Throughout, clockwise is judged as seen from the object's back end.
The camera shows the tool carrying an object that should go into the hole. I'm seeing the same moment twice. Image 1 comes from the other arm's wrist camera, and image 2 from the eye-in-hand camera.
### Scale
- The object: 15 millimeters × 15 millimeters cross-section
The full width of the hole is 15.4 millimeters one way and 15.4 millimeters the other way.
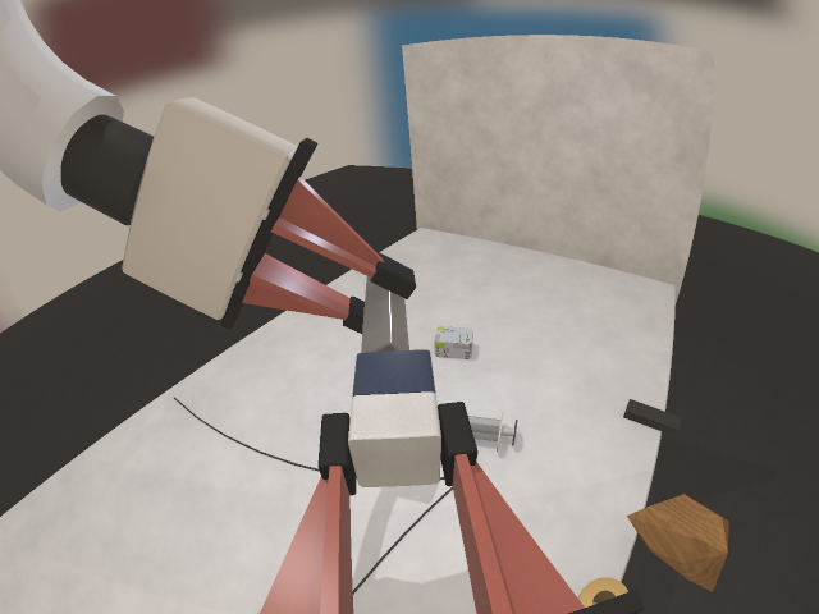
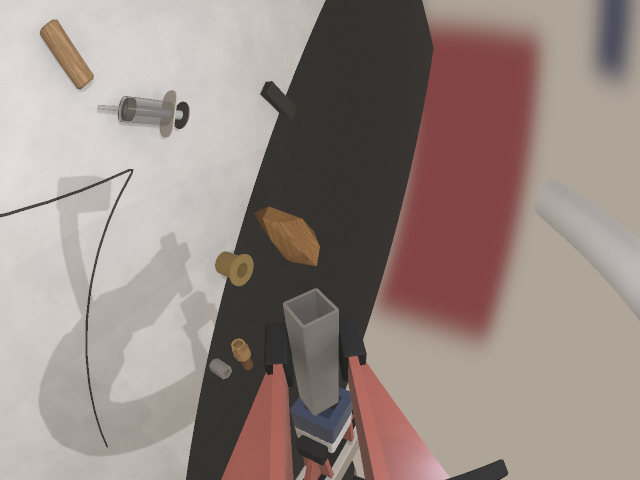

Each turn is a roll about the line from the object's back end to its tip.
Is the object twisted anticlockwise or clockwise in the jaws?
Anticlockwise
